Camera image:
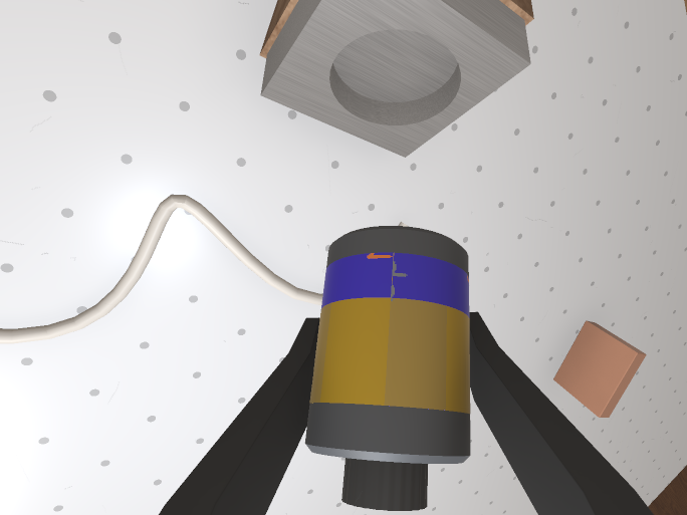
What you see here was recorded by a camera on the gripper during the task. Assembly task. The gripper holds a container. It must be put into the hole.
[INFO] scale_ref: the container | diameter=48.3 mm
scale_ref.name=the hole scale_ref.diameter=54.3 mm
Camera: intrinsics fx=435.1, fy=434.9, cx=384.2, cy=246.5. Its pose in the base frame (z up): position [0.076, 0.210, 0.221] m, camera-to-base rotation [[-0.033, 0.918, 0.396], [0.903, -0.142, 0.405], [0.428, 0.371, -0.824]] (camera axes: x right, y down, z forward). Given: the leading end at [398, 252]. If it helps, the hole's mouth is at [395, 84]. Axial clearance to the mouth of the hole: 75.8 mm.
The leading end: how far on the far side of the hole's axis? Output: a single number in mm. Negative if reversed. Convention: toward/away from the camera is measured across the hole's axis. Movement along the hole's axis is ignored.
-1
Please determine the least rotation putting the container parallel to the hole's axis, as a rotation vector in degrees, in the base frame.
[-2, -1, 2]
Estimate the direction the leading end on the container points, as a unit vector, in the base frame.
[-0.70, 0.34, -0.63]
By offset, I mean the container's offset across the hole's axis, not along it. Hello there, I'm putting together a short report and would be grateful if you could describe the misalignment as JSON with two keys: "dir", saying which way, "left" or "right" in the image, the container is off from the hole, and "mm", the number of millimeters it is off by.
{"dir": "right", "mm": 2}
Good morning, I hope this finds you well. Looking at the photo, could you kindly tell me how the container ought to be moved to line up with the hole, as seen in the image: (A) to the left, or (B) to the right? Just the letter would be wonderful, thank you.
A
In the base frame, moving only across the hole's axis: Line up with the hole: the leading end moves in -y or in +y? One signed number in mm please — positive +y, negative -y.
-1
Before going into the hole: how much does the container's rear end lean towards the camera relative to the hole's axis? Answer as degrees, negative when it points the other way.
0
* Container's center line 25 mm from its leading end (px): [394, 323]
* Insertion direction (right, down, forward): [0.02, -0.93, 0.38]
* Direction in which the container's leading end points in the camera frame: [0.06, -0.92, 0.38]
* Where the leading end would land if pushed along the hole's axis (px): [399, 83]
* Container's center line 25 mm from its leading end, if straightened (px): [397, 323]
